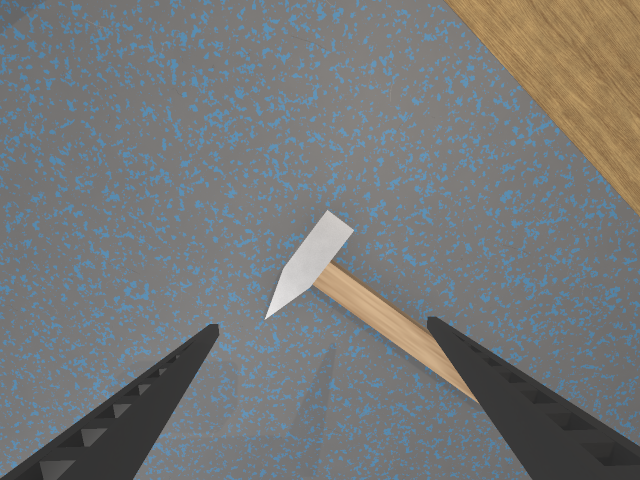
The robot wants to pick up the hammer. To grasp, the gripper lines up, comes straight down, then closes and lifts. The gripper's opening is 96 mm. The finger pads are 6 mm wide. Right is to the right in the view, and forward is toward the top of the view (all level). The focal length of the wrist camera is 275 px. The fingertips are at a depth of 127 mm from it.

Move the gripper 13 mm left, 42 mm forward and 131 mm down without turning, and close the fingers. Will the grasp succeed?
No.
